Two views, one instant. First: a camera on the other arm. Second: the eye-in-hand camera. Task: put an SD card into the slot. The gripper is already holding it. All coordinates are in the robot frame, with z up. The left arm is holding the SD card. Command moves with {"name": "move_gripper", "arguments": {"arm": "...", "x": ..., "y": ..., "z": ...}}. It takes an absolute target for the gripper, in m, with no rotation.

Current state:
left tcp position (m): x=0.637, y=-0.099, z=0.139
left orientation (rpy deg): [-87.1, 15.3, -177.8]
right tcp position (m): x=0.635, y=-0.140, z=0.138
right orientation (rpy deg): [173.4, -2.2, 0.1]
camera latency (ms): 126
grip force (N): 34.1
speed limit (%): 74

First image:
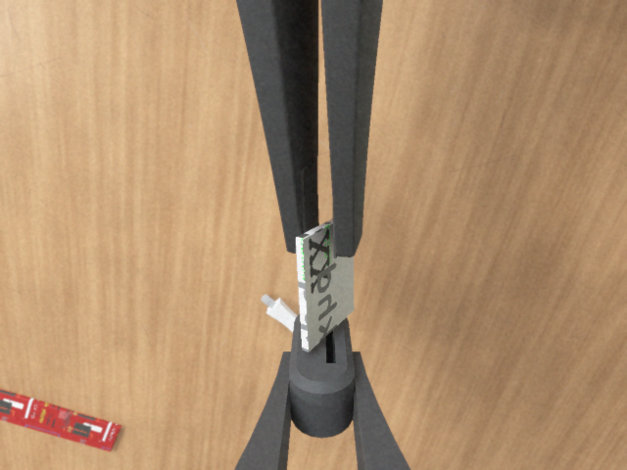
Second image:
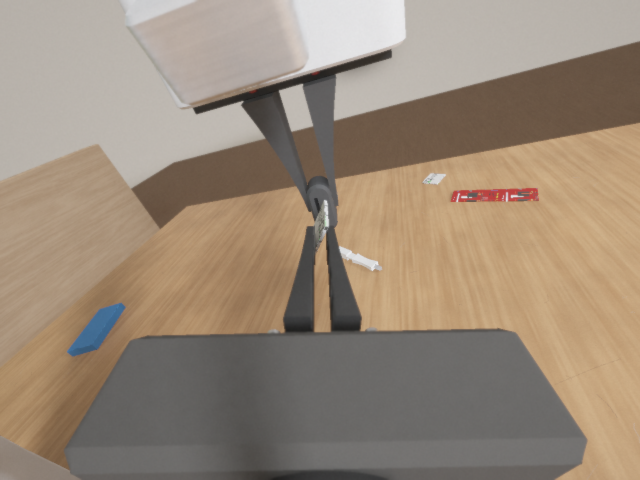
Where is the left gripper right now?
x=0.637, y=-0.099, z=0.139
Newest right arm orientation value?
[173.4, -2.2, 0.1]
